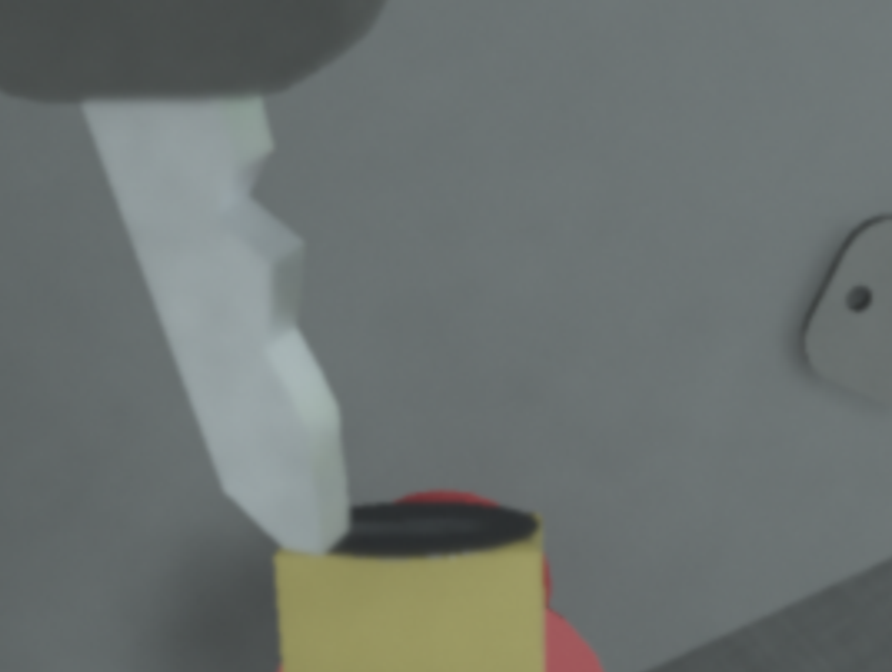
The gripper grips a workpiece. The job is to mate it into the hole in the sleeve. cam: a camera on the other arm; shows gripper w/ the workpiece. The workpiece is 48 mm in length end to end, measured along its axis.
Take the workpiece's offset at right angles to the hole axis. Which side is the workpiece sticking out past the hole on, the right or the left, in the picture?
left
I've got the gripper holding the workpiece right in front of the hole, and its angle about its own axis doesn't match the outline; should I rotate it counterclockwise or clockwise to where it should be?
Rotate it 31° counterclockwise.
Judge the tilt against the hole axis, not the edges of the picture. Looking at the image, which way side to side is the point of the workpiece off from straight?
Right
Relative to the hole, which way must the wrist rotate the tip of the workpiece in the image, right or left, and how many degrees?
Left, 12 degrees
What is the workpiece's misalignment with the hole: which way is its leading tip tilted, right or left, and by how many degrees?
Right, 12 degrees
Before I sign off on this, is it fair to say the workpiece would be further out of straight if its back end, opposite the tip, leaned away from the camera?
No
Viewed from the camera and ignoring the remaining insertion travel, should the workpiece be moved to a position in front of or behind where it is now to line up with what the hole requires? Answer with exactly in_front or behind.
behind
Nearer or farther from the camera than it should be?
nearer
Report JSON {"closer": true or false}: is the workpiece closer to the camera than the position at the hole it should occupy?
{"closer": true}
